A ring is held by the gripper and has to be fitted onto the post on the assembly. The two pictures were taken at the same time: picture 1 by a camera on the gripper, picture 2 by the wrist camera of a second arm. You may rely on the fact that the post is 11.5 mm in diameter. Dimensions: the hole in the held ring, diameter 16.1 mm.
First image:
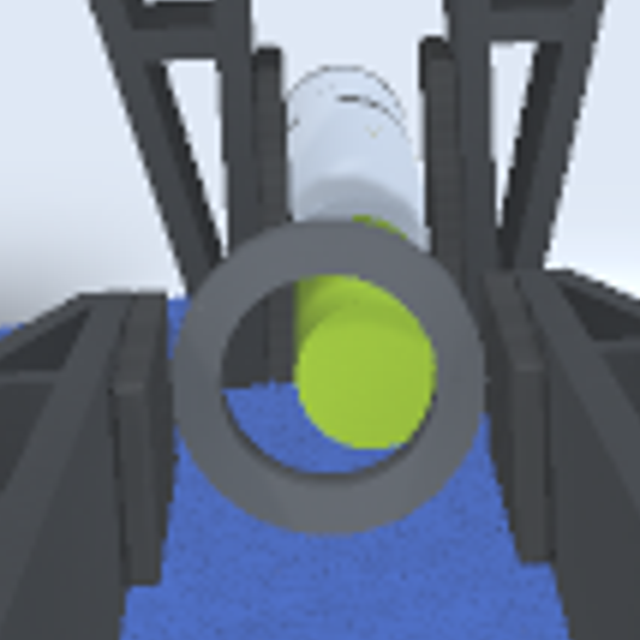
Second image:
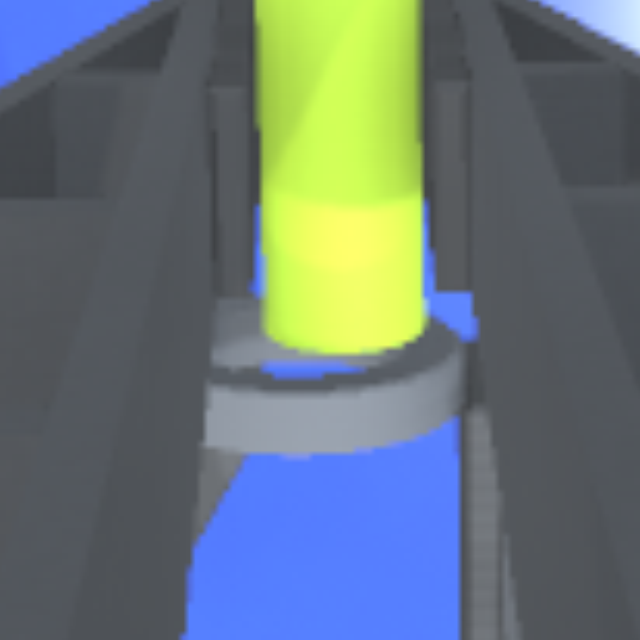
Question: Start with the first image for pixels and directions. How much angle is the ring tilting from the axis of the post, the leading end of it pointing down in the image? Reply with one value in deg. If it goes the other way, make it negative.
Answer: 2
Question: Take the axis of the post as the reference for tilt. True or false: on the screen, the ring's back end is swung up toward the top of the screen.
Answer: True
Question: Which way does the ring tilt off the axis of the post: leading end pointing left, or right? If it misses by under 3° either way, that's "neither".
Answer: neither
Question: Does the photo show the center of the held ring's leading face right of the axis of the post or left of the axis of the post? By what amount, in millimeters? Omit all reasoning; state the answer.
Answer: 3 mm left
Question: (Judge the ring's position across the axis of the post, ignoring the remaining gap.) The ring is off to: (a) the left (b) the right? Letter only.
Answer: a
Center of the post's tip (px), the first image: (372, 376)
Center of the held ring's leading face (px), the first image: (328, 369)
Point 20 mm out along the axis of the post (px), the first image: (381, 450)
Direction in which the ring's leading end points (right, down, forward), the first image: [0.00, -0.14, 0.99]
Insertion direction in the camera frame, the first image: [-0.02, -0.17, 0.99]
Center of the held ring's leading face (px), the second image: (299, 338)
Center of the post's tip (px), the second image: (344, 325)
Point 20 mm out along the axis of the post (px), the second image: (350, 584)
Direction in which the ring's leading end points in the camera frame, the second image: [0.00, -0.99, -0.15]
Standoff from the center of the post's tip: 1 mm
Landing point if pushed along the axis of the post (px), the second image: (299, 330)
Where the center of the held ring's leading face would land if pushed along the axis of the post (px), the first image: (328, 367)
